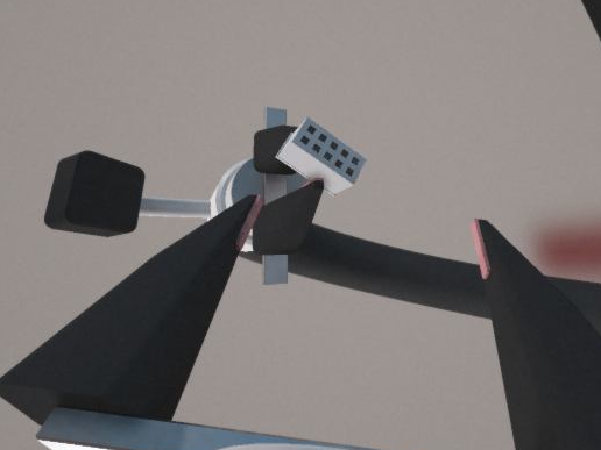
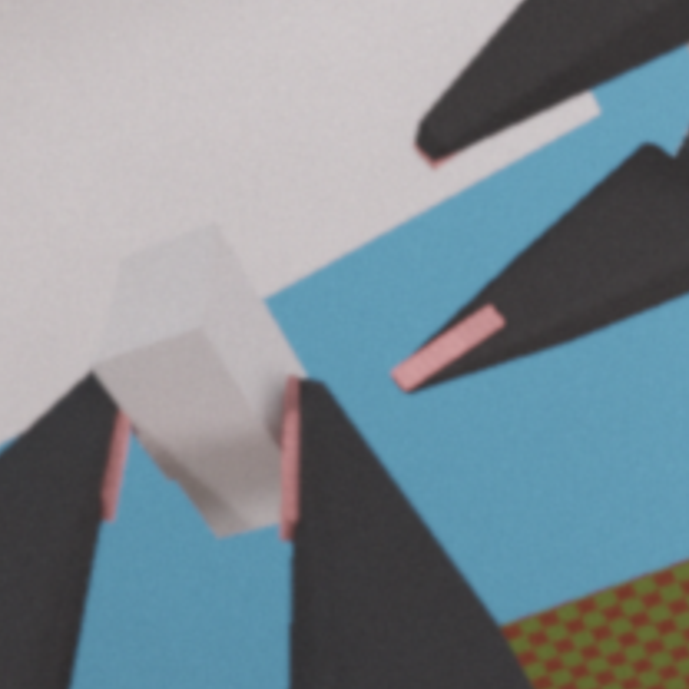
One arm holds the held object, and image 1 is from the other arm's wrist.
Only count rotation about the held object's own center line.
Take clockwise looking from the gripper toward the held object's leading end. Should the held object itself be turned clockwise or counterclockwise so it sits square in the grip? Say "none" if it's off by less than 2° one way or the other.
Clockwise
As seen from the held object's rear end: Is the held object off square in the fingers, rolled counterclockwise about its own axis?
Yes
